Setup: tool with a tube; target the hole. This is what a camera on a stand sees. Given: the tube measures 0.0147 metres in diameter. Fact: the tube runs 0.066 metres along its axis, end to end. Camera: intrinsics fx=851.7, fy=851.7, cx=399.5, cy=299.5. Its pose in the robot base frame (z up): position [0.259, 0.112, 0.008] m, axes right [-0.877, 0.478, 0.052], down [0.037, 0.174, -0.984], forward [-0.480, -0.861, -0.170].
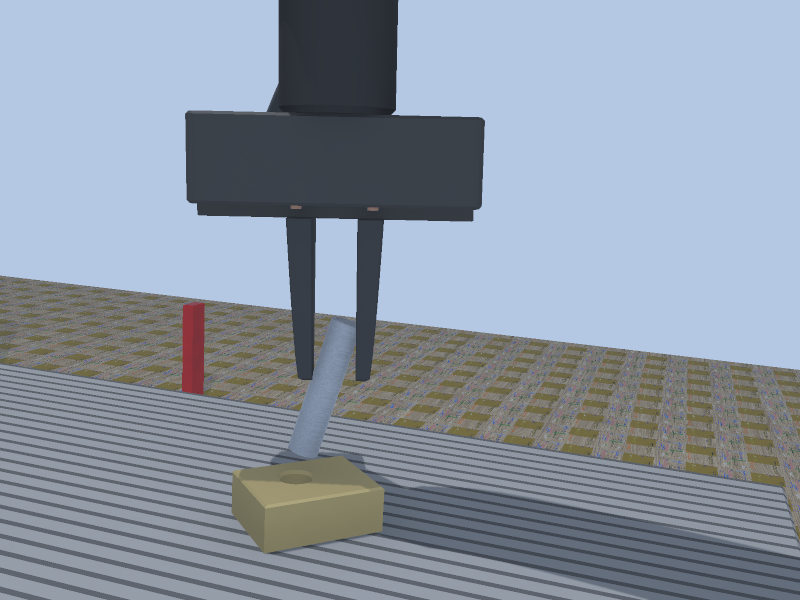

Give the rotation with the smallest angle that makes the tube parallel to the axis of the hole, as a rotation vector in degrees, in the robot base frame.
[6, 15, 0]

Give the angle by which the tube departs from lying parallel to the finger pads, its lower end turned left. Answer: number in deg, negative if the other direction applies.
18

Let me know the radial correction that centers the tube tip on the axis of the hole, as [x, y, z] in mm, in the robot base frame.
[5.7, 6.7, 0.0]

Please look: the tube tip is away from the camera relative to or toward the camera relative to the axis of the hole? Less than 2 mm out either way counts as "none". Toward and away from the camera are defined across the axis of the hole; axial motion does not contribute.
away

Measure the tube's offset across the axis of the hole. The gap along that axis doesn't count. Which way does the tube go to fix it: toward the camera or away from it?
Toward the camera, 8.4 mm.

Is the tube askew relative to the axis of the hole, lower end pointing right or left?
left

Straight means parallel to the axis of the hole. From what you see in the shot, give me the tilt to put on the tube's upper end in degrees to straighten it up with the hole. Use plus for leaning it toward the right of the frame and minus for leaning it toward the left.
-16°

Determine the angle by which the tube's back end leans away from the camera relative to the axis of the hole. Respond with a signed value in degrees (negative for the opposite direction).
0

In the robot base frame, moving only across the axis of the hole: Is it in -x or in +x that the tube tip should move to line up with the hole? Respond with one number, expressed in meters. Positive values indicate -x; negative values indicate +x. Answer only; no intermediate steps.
-0.0057

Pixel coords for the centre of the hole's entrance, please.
(296, 476)

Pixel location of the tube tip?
(302, 450)

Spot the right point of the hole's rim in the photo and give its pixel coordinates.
(312, 477)

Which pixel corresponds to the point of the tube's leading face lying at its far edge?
(302, 445)

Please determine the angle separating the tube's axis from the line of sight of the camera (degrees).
71°

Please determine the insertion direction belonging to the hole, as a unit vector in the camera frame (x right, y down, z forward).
[-0.05, 0.98, 0.17]

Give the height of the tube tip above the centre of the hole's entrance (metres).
0.0097 m

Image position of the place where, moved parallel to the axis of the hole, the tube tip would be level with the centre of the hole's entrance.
(302, 470)

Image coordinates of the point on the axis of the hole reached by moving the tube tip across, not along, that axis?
(296, 457)

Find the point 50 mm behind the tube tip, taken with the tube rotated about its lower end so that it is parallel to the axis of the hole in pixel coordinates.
(306, 349)

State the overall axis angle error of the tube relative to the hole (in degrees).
16°
